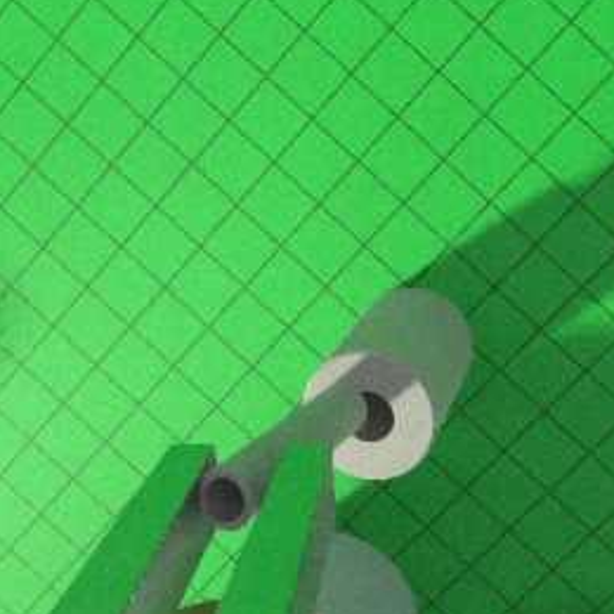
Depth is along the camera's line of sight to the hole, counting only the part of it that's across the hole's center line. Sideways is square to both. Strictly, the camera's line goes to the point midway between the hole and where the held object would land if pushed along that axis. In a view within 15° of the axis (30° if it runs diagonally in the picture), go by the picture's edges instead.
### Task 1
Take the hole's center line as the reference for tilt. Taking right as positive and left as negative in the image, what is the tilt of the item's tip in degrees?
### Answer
11°

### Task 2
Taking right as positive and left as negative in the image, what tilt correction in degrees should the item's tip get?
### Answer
-11°

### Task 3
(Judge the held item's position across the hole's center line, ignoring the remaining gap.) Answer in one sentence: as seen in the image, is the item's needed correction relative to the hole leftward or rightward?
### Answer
Its needed correction is rightward.

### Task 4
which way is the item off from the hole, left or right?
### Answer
left
